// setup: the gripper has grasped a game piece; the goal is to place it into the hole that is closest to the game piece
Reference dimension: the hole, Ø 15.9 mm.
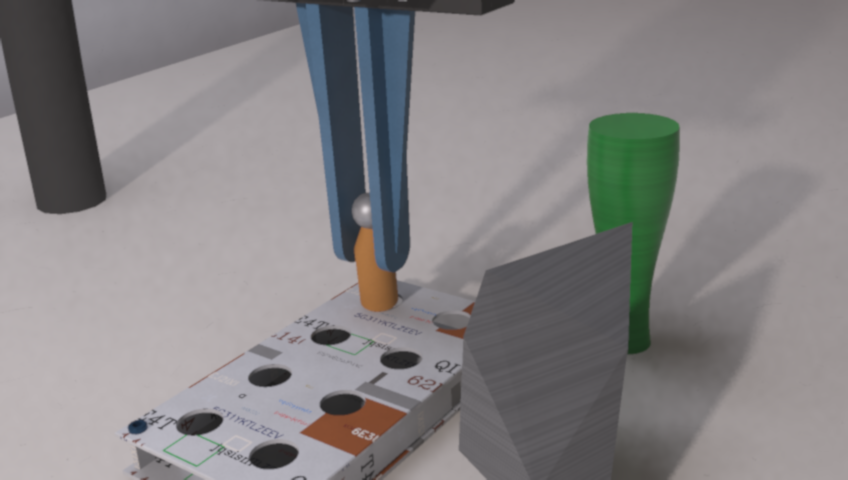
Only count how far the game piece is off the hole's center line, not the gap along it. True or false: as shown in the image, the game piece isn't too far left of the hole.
False
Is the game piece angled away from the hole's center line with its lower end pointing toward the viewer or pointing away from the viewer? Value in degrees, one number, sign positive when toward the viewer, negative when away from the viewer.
-12
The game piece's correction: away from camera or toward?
Away from the camera.
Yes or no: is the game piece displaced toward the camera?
Yes
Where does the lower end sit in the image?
[379, 300]
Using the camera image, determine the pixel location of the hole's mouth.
[383, 300]
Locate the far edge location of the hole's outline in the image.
[383, 291]
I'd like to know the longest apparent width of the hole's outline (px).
38
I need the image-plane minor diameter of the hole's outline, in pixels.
17
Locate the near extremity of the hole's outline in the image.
[384, 308]
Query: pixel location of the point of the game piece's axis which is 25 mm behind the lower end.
[374, 251]
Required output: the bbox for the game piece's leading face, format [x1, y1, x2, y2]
[361, 289, 397, 311]
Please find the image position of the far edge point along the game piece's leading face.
[378, 289]
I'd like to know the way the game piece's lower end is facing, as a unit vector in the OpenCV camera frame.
[0.05, 0.81, 0.59]
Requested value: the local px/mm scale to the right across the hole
2.4
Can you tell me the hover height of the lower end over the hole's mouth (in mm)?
2
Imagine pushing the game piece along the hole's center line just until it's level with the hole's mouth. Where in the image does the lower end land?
[379, 304]
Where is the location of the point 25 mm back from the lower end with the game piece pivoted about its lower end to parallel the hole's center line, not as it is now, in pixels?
[375, 244]
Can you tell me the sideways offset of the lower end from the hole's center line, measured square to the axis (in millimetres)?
4
